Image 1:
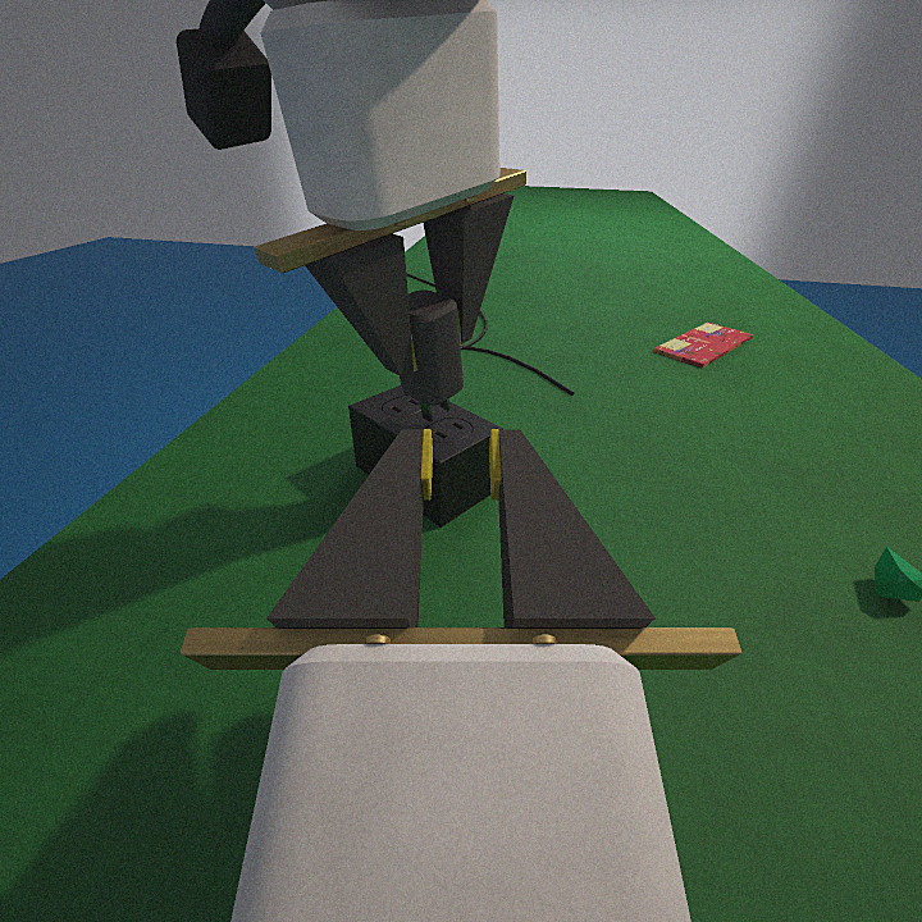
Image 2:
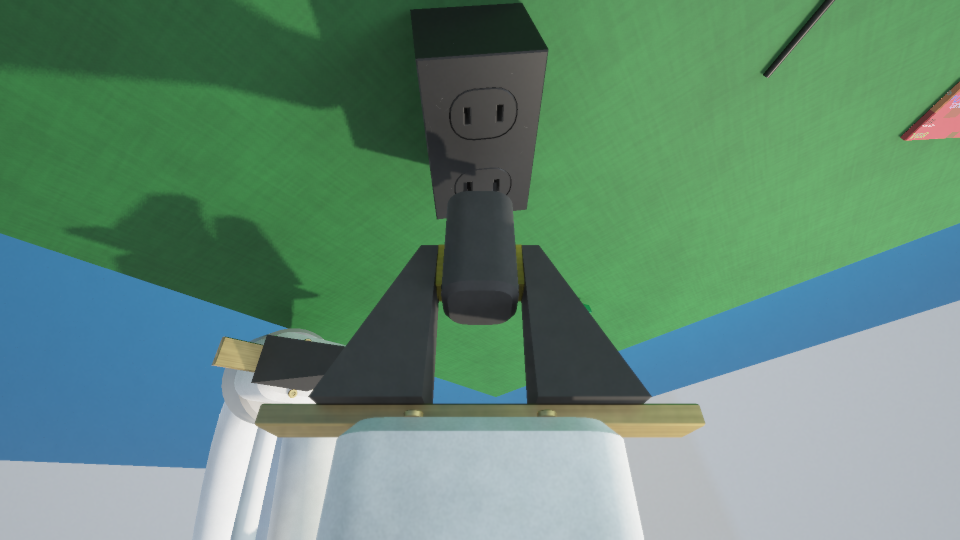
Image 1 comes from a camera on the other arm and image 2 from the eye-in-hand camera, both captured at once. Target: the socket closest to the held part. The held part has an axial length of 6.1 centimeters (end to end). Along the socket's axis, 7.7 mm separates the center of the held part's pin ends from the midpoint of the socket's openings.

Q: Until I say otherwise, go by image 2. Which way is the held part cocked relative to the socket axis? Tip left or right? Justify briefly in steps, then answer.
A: Tip at (479, 187)
50 mm back along its center line: (479, 282)
If it were straight, that would be at (500, 279)
The difference has a component of 20.7 px left
At about 2.77 px/mm, that's 20.7 / 2.77 = 7.5 mm
Its rear end leans asin(7.5 / 50) = 9° that way, so its tip points right
Final answer: Right
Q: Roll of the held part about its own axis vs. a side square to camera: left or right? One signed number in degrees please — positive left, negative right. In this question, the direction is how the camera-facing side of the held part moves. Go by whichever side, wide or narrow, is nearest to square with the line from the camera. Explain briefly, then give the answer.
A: Across its tip, its midline runs from (463, 187) to (496, 187)
Square to the camera, that would run from (463, 187) to (496, 187)
So it's rolled about 0°
Final answer: 0
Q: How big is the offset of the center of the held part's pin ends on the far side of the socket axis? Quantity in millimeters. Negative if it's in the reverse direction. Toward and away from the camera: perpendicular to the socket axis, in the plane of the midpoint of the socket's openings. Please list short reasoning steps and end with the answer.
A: Image 2: tip at (479, 187), socket at (483, 187)
Image 1: tip at (436, 414), socket at (448, 429)
Let g be the gap along the axis, d the offset away from image 2's camera, and s the offset to the right in image 2
s ≈ -1.4 mm
In image 2 it looks -0.1 mm out along the axis: 0.67 g + 0.74 d = -0.1
In image 1 it looks 8.1 mm out along the axis: 0.85 g - 0.31 d + 0.43 s = 8.1
Solving: g = 7.7 mm, d = -7.1 mm
Final answer: -7.1
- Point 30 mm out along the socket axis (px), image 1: (449, 378)
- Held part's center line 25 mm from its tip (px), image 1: (430, 373)
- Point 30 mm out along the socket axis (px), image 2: (494, 234)
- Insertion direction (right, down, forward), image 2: [-0.15, -0.80, 0.59]
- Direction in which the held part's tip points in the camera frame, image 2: [0.00, -0.81, 0.58]
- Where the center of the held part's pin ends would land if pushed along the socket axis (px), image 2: (477, 176)
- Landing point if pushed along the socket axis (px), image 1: (436, 426)
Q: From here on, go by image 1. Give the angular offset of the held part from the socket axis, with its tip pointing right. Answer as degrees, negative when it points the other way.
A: 6
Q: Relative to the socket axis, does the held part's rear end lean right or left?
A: Left
